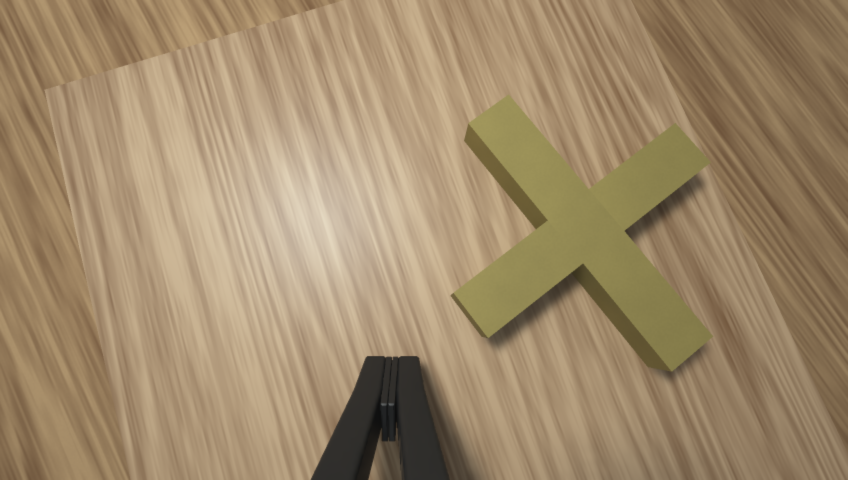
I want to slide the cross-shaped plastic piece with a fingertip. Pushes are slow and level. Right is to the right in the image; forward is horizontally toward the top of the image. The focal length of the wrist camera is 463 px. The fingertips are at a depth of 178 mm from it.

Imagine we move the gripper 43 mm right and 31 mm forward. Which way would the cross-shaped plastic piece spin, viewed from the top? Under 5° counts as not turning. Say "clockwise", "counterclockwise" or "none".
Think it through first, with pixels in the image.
The push goes from [392, 373] to [501, 292].
In the image, it goes mostly right.
The center of mass is at [578, 230].
The push's line passes through the center of mass.
Pushing right, through the center of mass, slides it with almost no turn.
Answer: none
